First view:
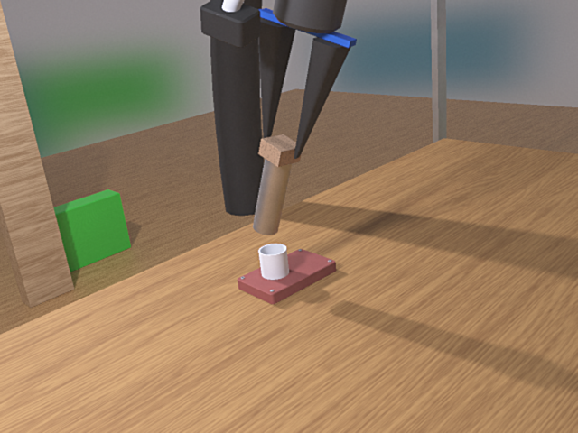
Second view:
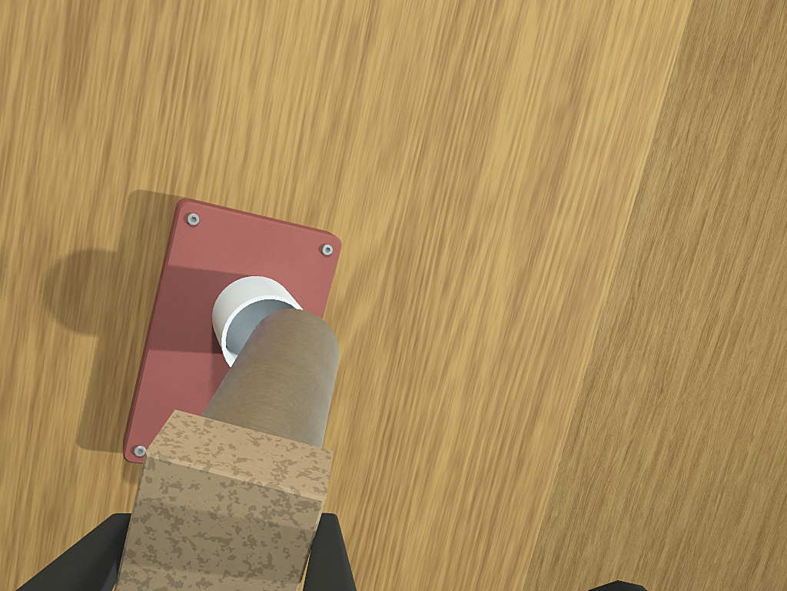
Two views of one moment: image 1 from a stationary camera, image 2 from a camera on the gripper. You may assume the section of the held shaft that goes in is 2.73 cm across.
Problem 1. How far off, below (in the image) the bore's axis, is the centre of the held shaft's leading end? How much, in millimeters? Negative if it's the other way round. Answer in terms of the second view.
-3.8
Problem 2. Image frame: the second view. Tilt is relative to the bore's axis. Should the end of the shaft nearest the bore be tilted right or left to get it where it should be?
left
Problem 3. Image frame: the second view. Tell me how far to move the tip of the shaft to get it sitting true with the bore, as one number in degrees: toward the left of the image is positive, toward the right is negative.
19°
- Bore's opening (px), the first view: (272, 249)
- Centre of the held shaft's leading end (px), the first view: (265, 227)
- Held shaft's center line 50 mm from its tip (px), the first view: (273, 187)
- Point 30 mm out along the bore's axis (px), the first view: (269, 223)
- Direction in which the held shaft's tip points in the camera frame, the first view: [-0.18, 0.84, 0.52]
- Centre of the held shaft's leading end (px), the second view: (293, 352)
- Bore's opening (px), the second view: (268, 339)
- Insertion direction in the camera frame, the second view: [-0.34, -0.24, 0.91]
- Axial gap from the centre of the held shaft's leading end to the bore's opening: 26.5 mm
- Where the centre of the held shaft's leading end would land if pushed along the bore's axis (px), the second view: (276, 327)
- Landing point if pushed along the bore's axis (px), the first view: (268, 250)
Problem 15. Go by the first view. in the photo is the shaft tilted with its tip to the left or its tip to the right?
left
